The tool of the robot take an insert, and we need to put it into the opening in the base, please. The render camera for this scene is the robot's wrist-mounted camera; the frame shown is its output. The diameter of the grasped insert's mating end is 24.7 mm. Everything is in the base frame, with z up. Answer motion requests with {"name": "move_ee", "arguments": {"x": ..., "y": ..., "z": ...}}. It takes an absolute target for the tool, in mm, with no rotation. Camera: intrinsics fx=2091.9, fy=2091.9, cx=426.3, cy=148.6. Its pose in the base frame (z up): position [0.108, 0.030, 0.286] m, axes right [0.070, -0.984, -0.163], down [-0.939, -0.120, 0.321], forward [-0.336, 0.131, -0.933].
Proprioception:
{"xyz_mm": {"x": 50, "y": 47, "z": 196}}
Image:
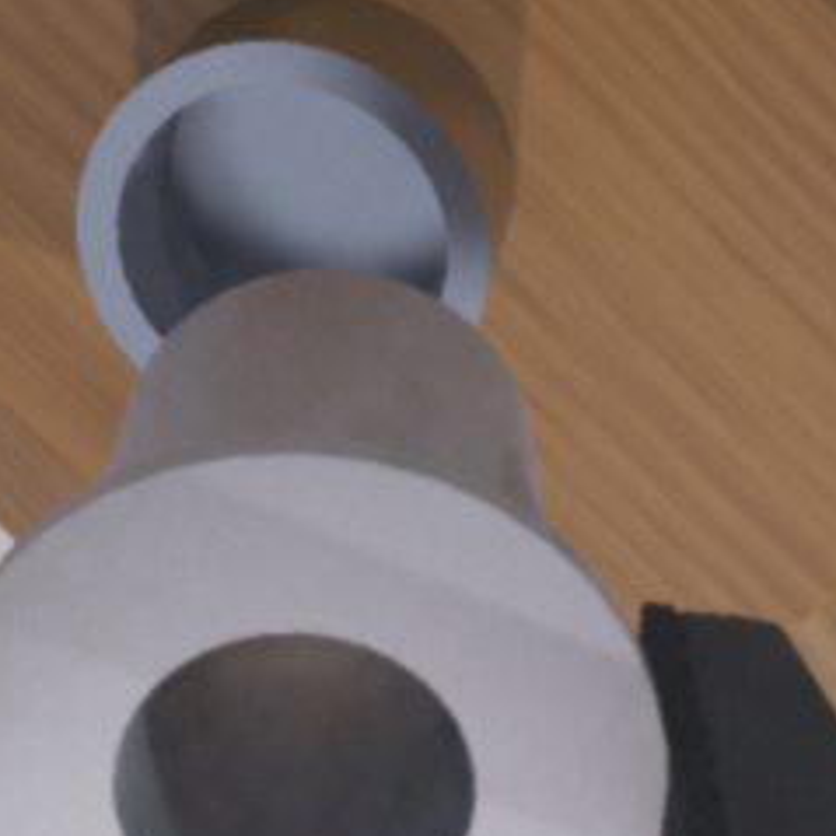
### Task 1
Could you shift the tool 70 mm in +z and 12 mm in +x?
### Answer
{"name": "move_ee", "arguments": {"x": 62, "y": 47, "z": 266}}
